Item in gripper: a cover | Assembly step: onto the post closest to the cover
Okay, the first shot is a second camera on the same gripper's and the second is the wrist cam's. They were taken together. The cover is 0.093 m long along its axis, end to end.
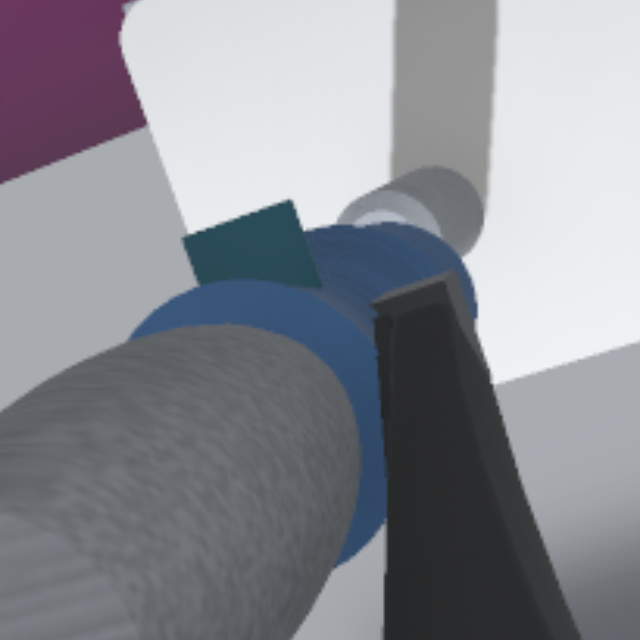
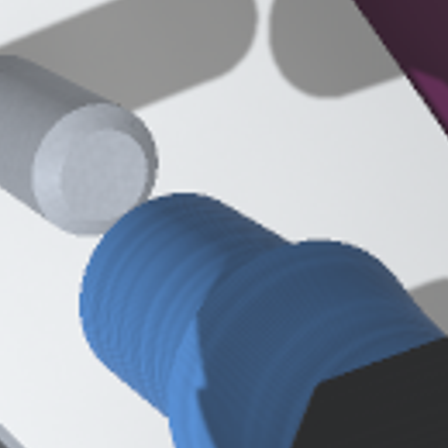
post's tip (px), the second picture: (104, 175)
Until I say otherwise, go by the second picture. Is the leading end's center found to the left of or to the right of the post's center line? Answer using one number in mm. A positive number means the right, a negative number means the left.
-1.6
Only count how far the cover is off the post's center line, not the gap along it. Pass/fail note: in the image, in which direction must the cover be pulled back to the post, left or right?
Right
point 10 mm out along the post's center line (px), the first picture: (360, 264)
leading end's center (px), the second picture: (170, 289)
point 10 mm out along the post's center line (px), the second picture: (148, 202)
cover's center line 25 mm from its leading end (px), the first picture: (336, 358)
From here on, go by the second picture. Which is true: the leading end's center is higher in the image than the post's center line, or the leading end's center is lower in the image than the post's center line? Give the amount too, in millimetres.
5.6 mm lower
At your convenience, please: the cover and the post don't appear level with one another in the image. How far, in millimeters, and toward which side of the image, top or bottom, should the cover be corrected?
Toward the top, 5.6 mm
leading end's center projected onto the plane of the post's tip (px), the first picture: (427, 278)
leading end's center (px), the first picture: (392, 307)
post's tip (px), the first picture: (382, 250)
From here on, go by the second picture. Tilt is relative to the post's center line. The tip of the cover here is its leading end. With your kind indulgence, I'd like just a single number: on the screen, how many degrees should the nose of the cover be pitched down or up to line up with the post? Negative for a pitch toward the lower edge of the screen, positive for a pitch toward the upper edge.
-1.8°
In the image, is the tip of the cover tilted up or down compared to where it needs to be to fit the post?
up
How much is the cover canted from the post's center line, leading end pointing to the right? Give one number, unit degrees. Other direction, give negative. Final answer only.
-1.4
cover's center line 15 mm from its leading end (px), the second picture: (256, 349)
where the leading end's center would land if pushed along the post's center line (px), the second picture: (93, 236)
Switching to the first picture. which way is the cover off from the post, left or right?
right
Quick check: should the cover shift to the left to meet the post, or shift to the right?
It should shift to the left.
